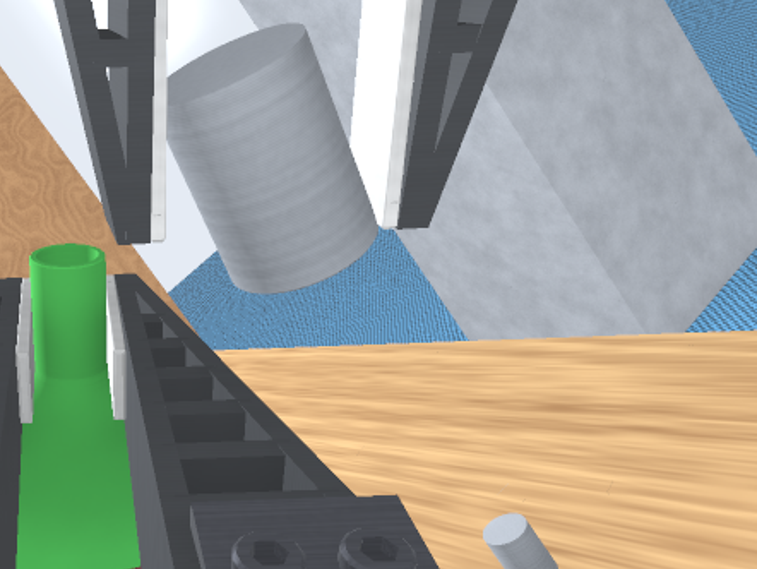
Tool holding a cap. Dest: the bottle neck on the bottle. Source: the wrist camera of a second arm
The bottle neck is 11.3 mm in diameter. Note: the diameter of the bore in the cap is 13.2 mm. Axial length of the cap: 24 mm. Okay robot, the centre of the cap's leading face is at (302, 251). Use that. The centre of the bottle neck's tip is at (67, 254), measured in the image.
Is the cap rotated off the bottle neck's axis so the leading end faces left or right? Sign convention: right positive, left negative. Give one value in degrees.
25
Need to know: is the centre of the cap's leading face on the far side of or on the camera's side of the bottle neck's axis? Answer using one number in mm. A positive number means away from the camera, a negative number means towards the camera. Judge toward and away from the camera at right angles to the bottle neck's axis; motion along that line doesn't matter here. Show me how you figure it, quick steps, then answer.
Leading end at (302, 251), bottle neck at (67, 254)
Gap along the axis ≈ 8.0 mm
Pushed straight on, it lands at (298, 314)
Its miss has a component of 56.8 px towards the camera
Scale that way ≈ 2.6 px/mm
Offset = 56.8 / 2.6 = 21.8 mm
Answer: -21.8
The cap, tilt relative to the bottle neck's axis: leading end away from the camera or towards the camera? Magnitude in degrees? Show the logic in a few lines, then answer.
If it were straight, the cap would be seen about 72° from end-on
It's seen about 64° from end-on
Its tail end leans 72 - 64 = 8° towards the camera, so its leading end points away from the camera
Answer: 8° away
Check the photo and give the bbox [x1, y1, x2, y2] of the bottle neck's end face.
[29, 243, 105, 267]
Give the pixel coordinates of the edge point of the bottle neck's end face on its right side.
(105, 255)
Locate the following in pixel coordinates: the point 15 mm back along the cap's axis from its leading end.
(255, 138)
